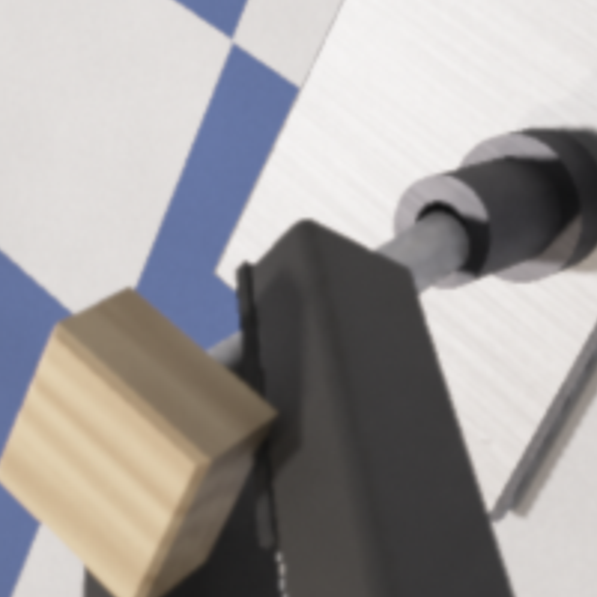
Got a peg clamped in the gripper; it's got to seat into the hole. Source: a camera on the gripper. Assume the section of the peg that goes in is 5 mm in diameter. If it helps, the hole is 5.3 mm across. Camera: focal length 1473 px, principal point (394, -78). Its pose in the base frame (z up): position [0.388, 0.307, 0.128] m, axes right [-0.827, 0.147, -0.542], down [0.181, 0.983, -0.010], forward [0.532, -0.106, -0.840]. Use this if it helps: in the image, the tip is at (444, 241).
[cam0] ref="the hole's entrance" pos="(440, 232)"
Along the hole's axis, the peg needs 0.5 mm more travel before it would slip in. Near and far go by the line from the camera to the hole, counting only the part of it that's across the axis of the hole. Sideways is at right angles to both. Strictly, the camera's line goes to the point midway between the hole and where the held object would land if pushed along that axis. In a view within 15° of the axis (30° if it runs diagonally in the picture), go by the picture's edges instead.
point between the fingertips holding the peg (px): (249, 338)
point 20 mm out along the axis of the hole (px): (298, 278)
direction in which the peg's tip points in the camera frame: [0.51, -0.13, 0.85]
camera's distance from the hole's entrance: 12.6 cm
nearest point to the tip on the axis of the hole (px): (437, 233)
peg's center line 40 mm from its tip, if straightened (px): (104, 355)
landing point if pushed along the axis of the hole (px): (447, 240)
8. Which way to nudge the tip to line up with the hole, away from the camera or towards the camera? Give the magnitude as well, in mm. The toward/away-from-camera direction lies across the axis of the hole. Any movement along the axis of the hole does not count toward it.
away, 0.4 mm
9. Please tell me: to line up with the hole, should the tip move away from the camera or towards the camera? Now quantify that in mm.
away, 0.4 mm
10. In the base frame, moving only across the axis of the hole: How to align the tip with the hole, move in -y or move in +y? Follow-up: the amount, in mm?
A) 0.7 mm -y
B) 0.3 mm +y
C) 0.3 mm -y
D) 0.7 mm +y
A
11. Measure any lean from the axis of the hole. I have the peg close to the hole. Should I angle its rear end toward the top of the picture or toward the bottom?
Top
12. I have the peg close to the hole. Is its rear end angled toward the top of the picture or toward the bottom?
Bottom
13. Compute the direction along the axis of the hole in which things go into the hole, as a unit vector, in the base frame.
[0.00, 0.00, -1.00]
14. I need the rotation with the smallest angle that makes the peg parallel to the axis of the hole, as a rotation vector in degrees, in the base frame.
[8, 1, 0]
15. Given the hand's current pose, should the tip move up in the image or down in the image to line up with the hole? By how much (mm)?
up, 0.8 mm
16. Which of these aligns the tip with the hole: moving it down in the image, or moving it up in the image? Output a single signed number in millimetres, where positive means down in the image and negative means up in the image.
-0.8
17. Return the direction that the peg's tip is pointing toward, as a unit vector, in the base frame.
[0.01, -0.14, -0.99]
